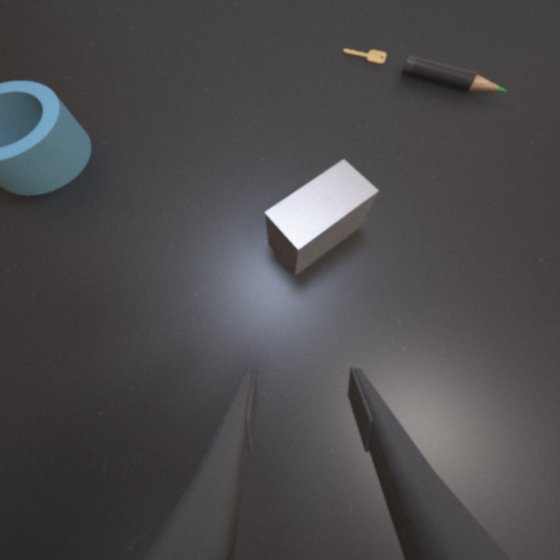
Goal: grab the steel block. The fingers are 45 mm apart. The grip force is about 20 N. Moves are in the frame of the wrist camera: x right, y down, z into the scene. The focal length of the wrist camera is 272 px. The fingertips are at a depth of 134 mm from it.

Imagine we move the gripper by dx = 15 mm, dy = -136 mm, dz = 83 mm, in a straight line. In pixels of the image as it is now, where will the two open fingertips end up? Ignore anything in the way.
(285, 171) and (341, 171)

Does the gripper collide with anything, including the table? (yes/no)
no
